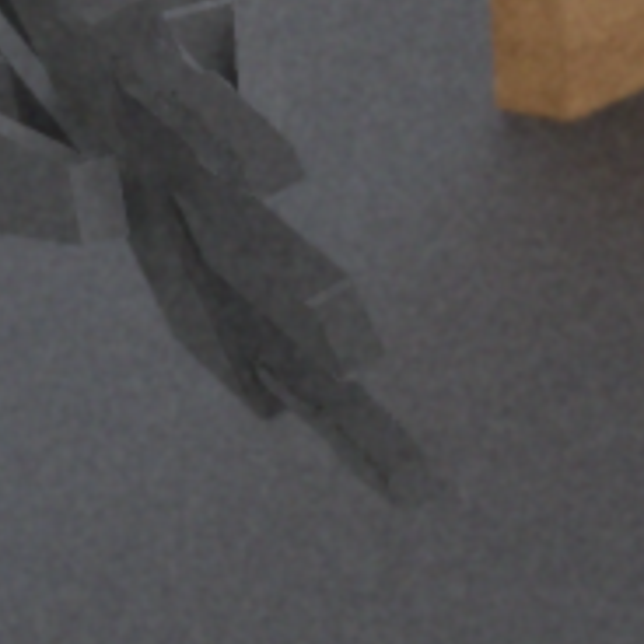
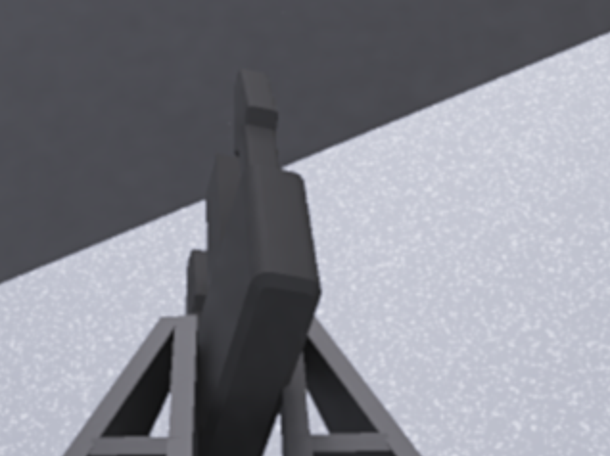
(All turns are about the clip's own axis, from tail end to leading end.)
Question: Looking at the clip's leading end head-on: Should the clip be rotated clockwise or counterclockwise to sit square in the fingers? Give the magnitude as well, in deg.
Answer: Clockwise, 15°
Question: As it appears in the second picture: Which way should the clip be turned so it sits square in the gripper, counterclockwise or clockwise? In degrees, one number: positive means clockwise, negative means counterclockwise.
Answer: -15
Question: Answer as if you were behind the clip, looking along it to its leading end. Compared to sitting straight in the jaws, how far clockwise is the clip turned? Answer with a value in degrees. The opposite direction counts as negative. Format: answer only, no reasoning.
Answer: 15
